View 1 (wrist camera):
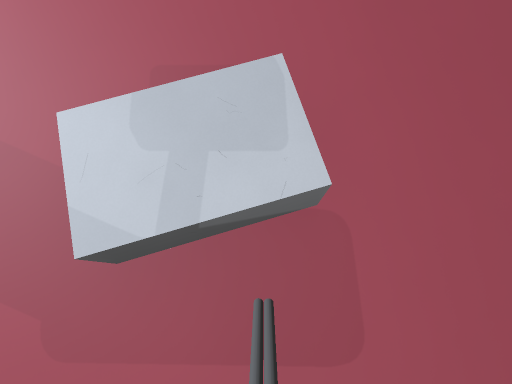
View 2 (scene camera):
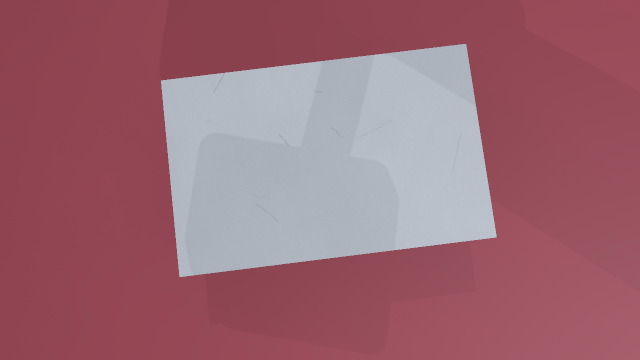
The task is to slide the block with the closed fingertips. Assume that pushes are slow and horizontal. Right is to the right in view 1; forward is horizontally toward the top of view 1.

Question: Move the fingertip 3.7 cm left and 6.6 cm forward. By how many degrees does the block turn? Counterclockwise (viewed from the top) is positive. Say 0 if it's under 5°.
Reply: -12

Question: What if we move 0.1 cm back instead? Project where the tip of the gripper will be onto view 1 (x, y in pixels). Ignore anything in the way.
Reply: [263, 326]

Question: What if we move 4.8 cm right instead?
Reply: [394, 323]

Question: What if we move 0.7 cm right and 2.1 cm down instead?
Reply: [279, 316]

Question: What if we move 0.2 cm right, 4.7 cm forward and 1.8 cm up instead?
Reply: [268, 187]
